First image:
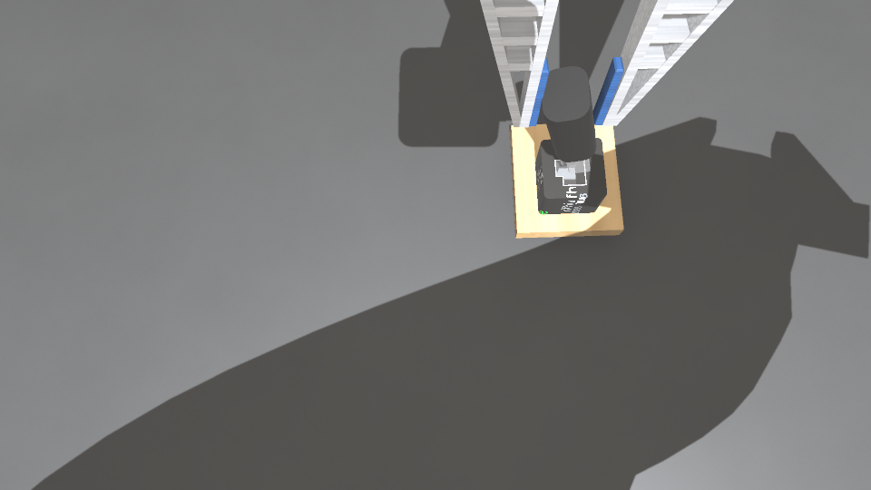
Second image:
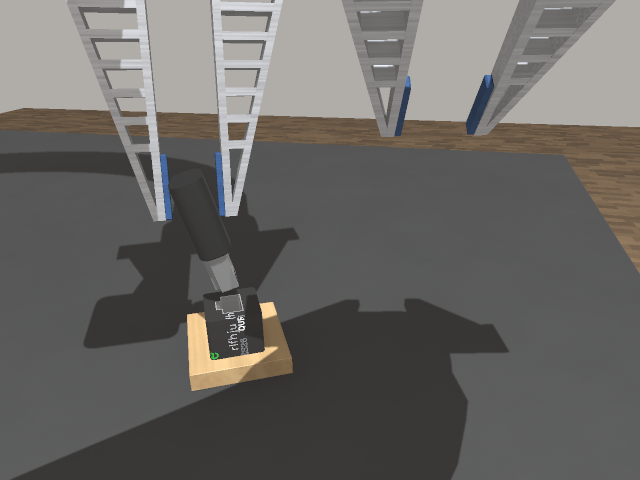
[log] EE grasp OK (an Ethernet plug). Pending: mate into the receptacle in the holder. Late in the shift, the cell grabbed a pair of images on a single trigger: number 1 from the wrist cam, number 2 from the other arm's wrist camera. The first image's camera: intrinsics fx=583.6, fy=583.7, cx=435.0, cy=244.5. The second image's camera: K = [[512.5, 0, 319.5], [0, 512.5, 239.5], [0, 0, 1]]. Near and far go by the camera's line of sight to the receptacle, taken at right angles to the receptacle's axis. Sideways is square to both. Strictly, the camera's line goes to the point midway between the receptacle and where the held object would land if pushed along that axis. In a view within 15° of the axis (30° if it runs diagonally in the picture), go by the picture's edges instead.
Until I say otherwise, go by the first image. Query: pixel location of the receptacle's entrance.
[573, 167]

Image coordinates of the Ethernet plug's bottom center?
[578, 156]

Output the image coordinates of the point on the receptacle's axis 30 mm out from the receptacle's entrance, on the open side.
[591, 127]

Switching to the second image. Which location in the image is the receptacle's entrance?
[231, 303]

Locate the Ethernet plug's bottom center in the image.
[229, 282]

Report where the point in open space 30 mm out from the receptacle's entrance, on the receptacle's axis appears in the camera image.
[224, 233]

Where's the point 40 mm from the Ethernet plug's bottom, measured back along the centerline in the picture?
[189, 189]

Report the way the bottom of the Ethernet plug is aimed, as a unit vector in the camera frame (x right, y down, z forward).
[0.26, 0.84, 0.48]

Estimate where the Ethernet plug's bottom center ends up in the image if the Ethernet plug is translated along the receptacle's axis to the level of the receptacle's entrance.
[231, 303]

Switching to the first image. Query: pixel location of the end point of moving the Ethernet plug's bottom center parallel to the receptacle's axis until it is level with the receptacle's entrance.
[573, 167]

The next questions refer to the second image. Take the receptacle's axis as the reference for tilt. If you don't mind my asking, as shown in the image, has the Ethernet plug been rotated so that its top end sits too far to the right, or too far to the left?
Its top end sits 14.6° too far to the left.

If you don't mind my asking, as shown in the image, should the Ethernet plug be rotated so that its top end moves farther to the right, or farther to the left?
Its top end should move 14.6° farther to the right.

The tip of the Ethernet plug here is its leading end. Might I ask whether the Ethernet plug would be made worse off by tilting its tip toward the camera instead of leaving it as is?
No

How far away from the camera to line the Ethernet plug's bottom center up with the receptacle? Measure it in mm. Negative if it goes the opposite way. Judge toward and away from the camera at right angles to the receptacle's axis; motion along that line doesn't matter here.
0

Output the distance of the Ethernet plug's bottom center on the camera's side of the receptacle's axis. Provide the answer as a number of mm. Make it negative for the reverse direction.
0
